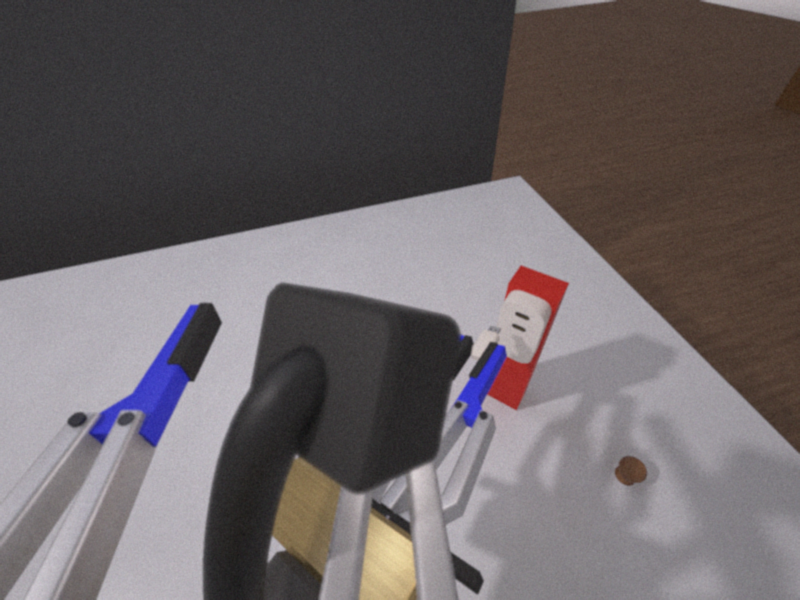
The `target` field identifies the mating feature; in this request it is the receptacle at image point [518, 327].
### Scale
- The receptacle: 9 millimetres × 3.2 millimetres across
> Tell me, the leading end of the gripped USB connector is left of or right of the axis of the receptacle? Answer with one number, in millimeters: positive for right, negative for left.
-13.2
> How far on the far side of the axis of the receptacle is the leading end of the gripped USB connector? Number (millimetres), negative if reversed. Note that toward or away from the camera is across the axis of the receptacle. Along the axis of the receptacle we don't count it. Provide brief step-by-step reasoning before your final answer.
Tip at [495, 327], receptacle at [518, 327]
Gap along the axis ≈ 14.8 mm
Pushed straight in, it lands at [504, 313]
Its miss has a component of 5.2 px closer to the camera
Scale that way ≈ 0.9 px/mm
Offset = 5.2 / 0.9 = 5.8 mm
=> -5.8
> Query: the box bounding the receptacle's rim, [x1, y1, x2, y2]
[512, 324, 524, 331]
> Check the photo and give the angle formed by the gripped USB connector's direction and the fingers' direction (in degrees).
5
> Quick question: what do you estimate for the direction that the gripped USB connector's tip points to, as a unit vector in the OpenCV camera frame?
[0.56, -0.67, 0.49]
